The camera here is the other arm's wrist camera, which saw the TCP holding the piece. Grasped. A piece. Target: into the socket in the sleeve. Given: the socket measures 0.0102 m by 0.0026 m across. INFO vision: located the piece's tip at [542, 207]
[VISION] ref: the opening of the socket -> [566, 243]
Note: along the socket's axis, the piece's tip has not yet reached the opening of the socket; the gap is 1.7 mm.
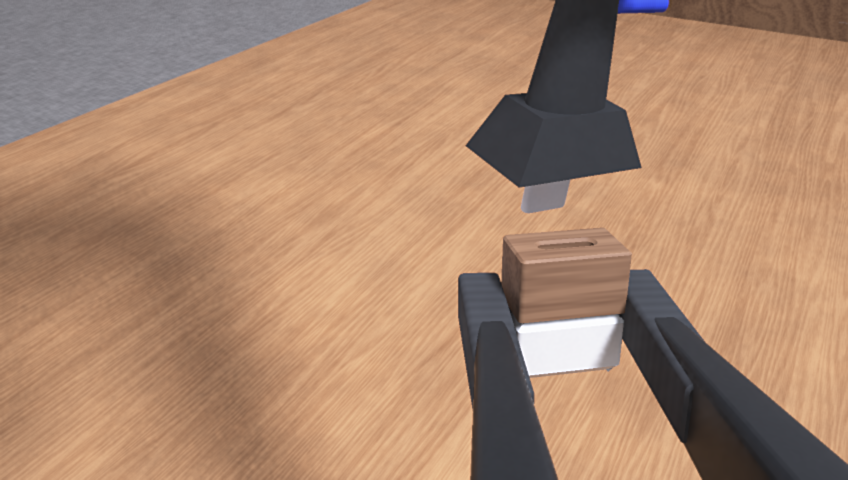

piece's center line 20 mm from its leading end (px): [564, 107]
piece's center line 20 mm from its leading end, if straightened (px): [548, 102]
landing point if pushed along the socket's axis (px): [542, 216]
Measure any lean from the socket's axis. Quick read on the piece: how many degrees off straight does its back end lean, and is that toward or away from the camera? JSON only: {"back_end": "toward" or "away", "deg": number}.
{"back_end": "toward", "deg": 6}
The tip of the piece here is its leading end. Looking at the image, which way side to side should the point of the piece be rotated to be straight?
Right
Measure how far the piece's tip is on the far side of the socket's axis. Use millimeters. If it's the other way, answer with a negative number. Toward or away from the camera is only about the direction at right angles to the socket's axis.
+12
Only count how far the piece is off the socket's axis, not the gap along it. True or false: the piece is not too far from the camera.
False
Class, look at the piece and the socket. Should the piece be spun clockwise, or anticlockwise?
clockwise
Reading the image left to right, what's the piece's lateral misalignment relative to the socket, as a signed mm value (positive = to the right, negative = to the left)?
-5 mm
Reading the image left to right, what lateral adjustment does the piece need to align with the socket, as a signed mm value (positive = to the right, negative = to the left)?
+5 mm
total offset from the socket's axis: 13 mm
